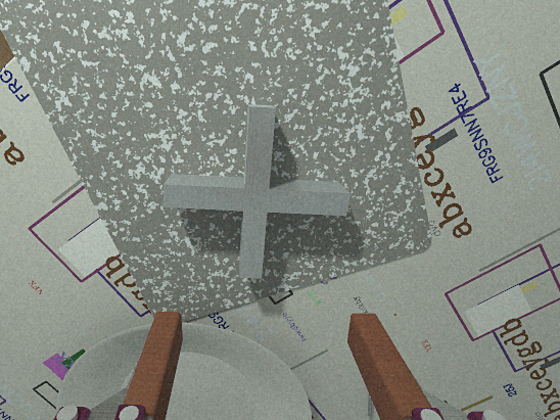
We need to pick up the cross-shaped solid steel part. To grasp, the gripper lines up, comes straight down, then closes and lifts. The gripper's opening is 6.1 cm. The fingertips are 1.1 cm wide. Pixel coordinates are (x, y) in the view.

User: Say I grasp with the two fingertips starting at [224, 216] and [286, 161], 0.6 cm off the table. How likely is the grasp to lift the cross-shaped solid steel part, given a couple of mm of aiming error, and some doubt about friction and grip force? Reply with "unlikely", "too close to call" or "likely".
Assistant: likely
